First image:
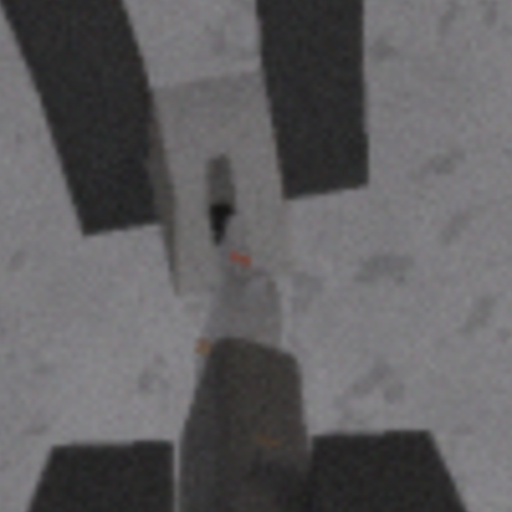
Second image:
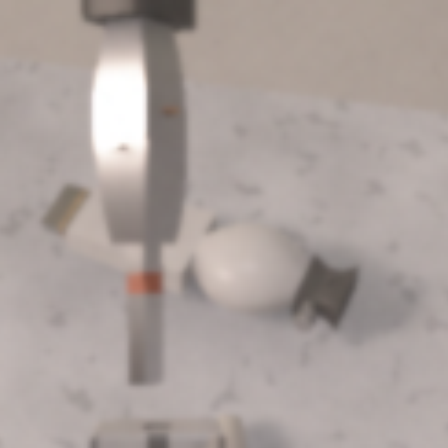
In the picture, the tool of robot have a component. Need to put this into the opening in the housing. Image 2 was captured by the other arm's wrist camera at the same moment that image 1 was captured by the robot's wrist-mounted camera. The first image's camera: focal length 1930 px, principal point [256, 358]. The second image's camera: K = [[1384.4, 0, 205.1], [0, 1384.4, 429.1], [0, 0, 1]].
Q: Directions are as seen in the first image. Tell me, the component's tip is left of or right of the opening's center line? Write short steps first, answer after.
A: Tip at [233, 234], opening at [223, 224]
Gap along the axis ≈ 4.2 mm
Pushed straight in, it lands at [232, 217]
Its miss has a component of 9.2 px right
Scale that way ≈ 9.96 px/mm
Offset = 9.2 / 9.96 = 0.9 mm
=> right
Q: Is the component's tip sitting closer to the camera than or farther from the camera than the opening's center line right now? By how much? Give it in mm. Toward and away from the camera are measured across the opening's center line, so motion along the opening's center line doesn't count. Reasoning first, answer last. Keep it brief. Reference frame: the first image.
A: The first image: tip at [233, 234], opening at [223, 224]
The second image: tip at [146, 384], opening at [157, 426]
Let g be the gap along the axis, d the offset away from the first image's camera, and s the offset to the right in the first image
s ≈ 0.9 mm
In the first image it looks 1.0 mm out along the axis: 0.4 g + 0.92 d - 0.01 s = 1.0
In the second image it looks 4.1 mm out along the axis: 0.99 g + 0.11 d + 0.02 s = 4.1
Solving: g = 4.2 mm, d = -0.7 mm
=> 0.7 mm closer
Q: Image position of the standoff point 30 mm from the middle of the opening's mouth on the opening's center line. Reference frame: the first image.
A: [227, 362]
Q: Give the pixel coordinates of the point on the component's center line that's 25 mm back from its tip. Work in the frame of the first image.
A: [237, 350]
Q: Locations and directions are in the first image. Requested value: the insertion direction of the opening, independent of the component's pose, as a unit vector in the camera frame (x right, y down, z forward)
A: [-0.03, -0.46, 0.89]
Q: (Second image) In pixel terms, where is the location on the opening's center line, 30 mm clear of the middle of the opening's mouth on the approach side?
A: [152, 116]
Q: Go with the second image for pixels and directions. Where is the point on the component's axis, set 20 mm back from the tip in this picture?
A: [143, 177]
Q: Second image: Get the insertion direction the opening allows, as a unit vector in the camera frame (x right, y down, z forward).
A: [0.01, 0.99, 0.11]
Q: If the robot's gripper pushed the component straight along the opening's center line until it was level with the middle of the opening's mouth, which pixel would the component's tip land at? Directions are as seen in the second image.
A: [147, 426]
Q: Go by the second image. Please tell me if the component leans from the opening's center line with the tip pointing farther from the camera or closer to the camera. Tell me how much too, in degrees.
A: 0 degrees
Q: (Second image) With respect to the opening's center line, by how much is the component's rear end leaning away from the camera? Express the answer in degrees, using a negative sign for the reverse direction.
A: 0
